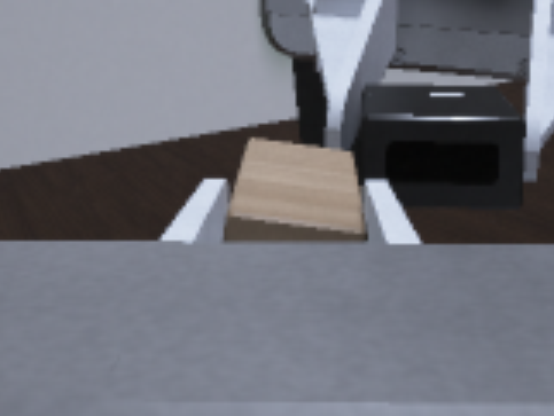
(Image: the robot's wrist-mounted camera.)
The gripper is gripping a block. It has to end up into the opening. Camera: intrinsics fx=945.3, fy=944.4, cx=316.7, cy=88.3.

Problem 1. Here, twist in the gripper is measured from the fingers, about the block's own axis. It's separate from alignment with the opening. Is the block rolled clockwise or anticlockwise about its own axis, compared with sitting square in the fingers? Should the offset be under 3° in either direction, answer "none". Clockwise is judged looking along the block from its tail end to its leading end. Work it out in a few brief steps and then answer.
Across its leading end, its midline runs from (248,155) to (348,169)
Square in the fingers, that would run from (248,161) to (348,162)
So it's rolled about 7° clockwise
So: Clockwise
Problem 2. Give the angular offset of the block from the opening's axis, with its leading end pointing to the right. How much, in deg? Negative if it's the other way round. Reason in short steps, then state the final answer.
Leading end at (298,162)
30 mm back along its center line: (296,211)
If it were straight, that would be at (285,212)
The difference has a component of 10.7 px to the right
At about 6.72 px/mm, that's 10.7 / 6.72 = 1.6 mm
Its tail end leans asin(1.6 / 30) = 3° that way, so its leading end points to the left
So: -3
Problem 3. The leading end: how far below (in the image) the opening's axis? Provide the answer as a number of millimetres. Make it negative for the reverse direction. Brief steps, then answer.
Leading end at (298,162), opening at (442,163)
Gap along the axis ≈ 0.6 mm
Pushed straight in, it lands at (298,161)
Its miss has a component of 0.4 px toward the top of the picture
Scale that way ≈ 5.4 px/mm
Offset = 0.4 / 5.4 = 0.1 mm
So: -0.1
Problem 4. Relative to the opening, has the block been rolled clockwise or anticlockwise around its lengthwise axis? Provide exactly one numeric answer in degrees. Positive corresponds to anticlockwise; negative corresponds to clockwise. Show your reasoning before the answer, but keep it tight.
Across its leading end, its midline runs from (248,155) to (348,169)
Matched to the opening, that would run from (248,161) to (348,162)
So it's rolled about 7° clockwise
So: -7
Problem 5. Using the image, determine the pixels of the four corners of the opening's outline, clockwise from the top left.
(386,140), (500,143), (498,185), (385,183)
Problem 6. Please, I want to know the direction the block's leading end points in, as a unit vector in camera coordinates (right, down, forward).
[-0.01, -0.17, 0.99]
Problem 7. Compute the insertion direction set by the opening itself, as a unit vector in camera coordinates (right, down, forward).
[0.05, -0.17, 0.98]
